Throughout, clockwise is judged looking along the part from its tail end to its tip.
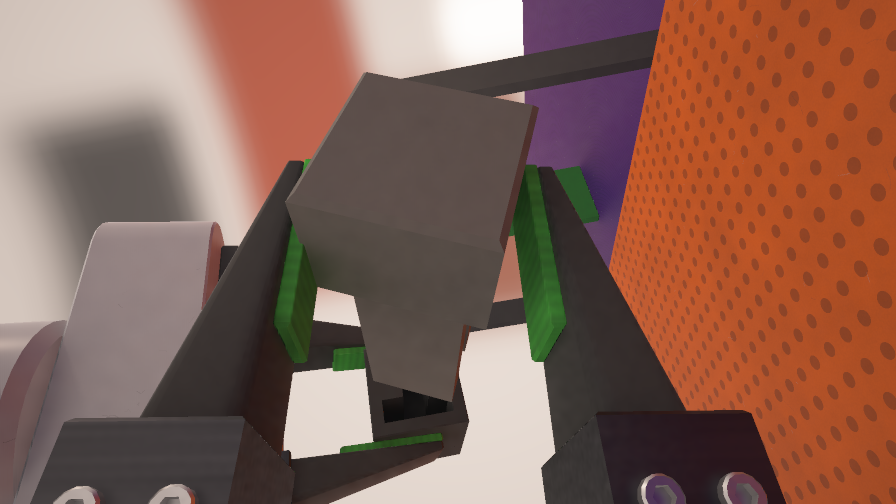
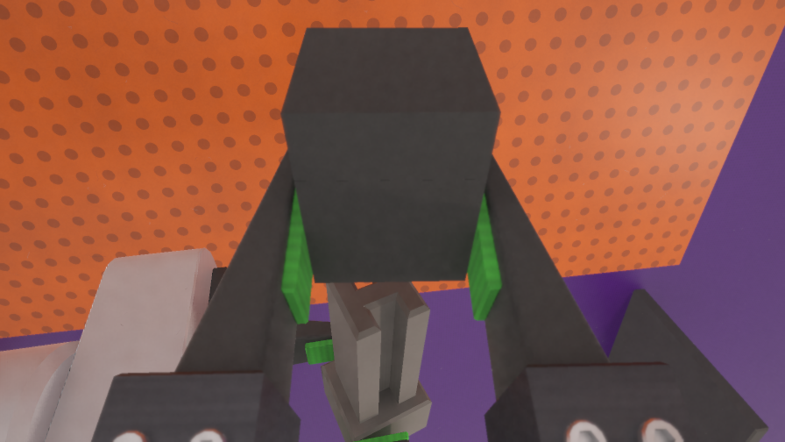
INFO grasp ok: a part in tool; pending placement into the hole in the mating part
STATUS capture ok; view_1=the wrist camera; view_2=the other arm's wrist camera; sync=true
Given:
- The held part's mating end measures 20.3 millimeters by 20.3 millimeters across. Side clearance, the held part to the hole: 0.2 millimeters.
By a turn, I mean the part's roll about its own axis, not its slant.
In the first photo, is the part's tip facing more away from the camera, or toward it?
away
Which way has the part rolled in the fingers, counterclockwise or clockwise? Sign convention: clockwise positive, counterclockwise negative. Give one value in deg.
+16
